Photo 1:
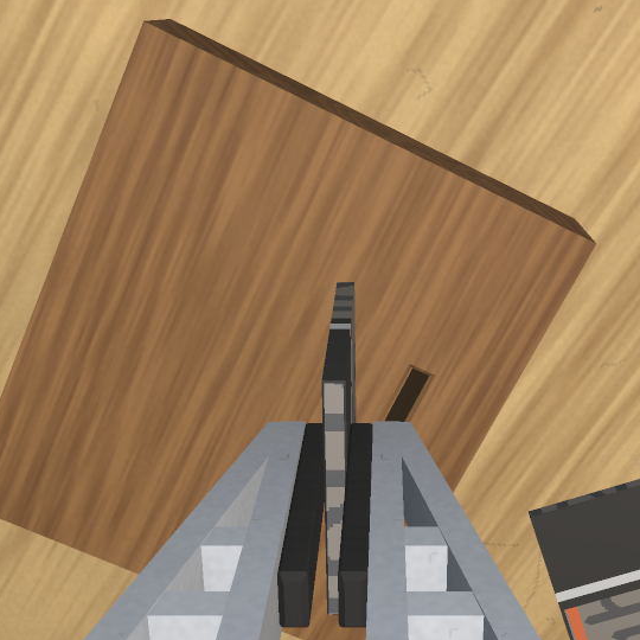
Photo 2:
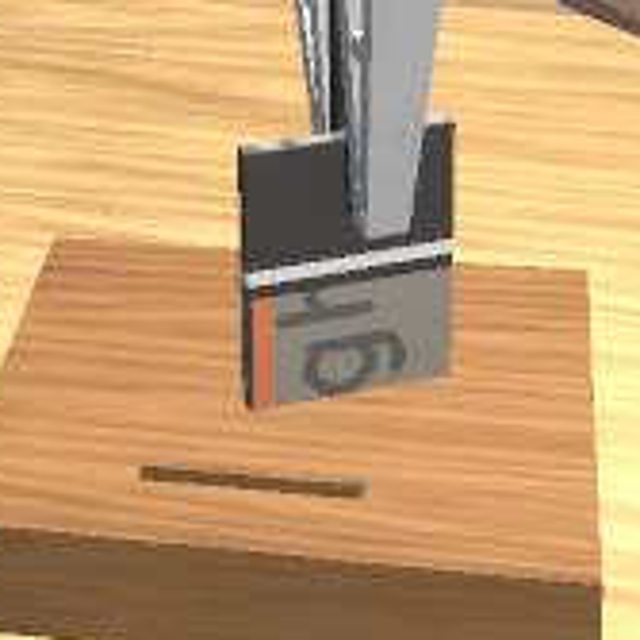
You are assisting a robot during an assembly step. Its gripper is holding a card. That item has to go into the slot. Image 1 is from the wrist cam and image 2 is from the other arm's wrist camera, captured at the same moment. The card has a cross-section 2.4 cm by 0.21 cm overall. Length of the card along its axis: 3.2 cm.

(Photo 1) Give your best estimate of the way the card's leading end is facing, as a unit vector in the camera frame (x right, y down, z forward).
[-0.01, -0.32, 0.95]

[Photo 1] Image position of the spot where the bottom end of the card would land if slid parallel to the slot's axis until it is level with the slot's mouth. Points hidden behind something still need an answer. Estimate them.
[349, 357]

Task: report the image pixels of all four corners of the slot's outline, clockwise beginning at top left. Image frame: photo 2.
[140, 461], [361, 480], [359, 496], [136, 476]

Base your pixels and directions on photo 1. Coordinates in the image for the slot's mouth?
[379, 449]

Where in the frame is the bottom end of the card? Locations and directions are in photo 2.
[347, 388]

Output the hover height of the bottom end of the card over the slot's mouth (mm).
6.2 mm

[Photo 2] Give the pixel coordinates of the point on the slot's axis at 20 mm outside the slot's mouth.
[242, 321]

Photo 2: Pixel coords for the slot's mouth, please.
[248, 478]

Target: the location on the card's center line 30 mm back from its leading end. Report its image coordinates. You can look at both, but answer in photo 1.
[336, 493]

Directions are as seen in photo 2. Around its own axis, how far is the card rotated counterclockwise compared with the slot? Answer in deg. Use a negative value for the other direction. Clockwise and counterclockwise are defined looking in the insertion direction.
25.9

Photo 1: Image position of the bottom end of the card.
[347, 375]

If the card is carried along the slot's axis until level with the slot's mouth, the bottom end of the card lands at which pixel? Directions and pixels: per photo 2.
[348, 435]

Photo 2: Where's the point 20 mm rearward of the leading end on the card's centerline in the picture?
[347, 231]

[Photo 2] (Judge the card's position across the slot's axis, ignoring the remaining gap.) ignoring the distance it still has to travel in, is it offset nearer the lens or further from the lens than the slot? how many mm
further from the lens, 8.0 mm

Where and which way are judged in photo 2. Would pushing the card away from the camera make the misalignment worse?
Yes

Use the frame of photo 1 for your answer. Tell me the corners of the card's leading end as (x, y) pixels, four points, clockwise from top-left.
[337, 281], [354, 281], [356, 462], [340, 463]

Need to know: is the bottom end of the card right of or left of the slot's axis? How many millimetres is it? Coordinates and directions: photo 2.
Right, 11.3 mm

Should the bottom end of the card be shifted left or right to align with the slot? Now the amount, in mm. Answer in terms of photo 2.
Left, 11.3 mm
